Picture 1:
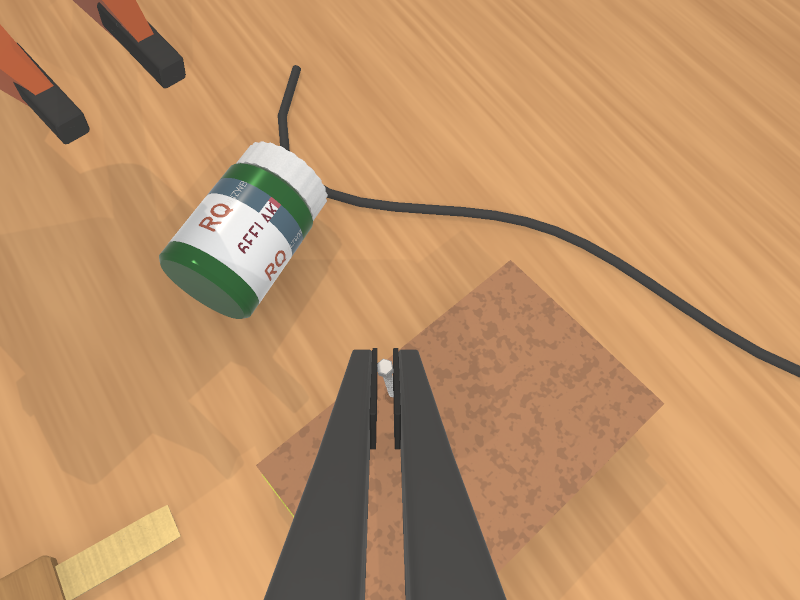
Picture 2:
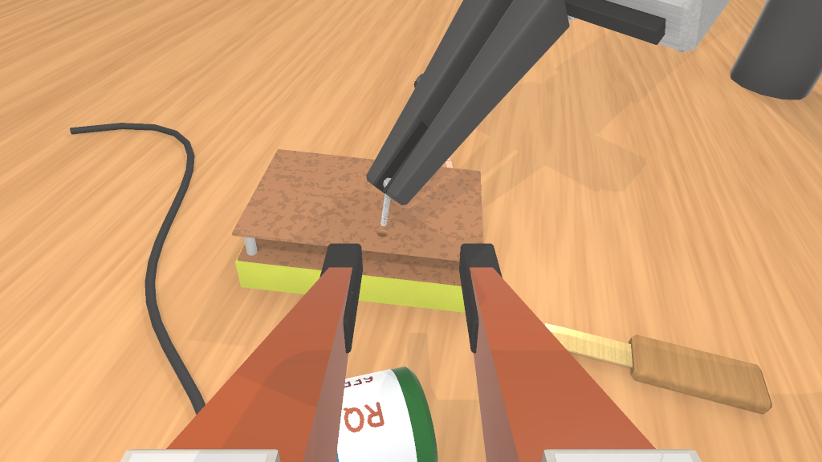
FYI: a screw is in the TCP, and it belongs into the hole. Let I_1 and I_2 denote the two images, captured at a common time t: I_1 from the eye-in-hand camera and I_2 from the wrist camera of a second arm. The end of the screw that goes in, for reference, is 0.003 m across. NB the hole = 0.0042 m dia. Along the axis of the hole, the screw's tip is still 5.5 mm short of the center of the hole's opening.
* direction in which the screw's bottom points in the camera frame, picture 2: [-0.14, 0.69, 0.71]
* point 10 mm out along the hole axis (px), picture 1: (392, 387)
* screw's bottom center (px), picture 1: (392, 393)
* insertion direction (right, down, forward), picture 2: [-0.07, 0.75, 0.66]
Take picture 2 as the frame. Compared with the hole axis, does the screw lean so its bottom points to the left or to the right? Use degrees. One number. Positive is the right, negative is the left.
-3.9
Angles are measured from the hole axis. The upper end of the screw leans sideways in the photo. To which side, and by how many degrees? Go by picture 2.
Right, 3.9°
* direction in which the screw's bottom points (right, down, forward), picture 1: [0.08, 0.43, 0.90]
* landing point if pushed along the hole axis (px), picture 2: (383, 232)
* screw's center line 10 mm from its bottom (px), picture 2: (385, 209)
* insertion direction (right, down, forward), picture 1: [-0.02, 0.43, 0.90]
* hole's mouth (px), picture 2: (382, 233)
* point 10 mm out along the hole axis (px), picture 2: (383, 217)
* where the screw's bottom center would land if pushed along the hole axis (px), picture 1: (392, 398)
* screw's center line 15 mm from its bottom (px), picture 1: (388, 379)
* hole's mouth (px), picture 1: (392, 396)
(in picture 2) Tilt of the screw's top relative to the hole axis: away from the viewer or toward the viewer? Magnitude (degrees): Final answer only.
toward, 4.3°
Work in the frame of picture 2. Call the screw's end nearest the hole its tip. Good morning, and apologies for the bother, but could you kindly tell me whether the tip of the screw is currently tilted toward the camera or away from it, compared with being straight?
Away
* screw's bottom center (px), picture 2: (383, 224)
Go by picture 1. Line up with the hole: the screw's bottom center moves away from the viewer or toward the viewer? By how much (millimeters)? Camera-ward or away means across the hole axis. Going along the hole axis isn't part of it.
away, 0.6 mm
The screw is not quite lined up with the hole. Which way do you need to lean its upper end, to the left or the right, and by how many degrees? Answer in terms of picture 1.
To the right, 5.8°
